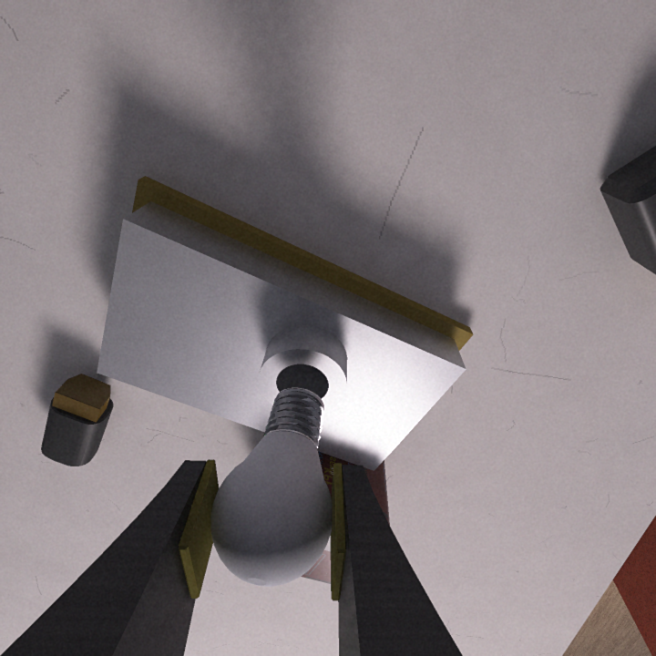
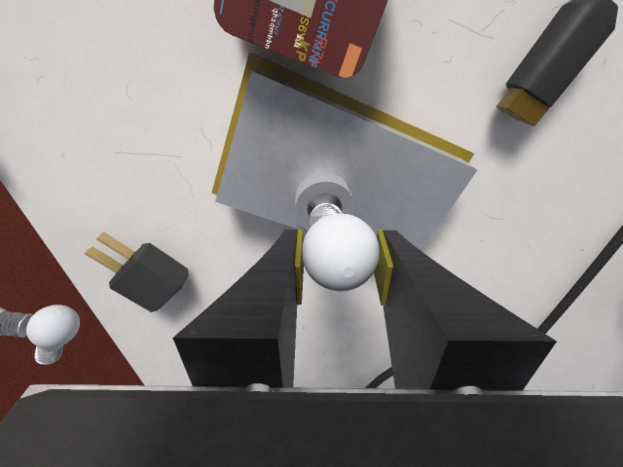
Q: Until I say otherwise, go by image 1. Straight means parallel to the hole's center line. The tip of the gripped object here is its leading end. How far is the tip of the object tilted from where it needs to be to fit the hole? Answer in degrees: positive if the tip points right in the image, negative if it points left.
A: +3.8°

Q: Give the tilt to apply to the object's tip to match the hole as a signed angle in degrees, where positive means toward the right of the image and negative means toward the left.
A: -3.8°

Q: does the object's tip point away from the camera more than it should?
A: no
